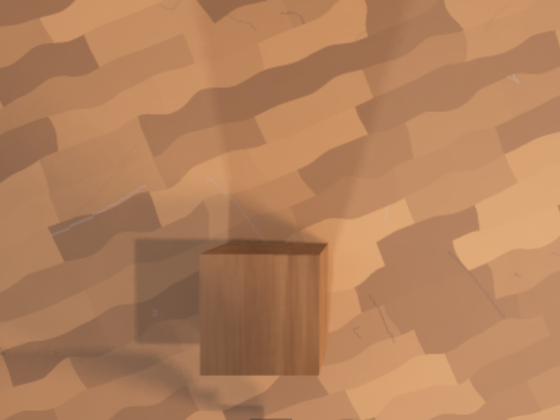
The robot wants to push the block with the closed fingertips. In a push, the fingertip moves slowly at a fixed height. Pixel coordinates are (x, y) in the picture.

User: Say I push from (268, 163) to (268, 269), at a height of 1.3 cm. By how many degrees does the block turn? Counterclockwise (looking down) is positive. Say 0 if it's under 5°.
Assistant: 0
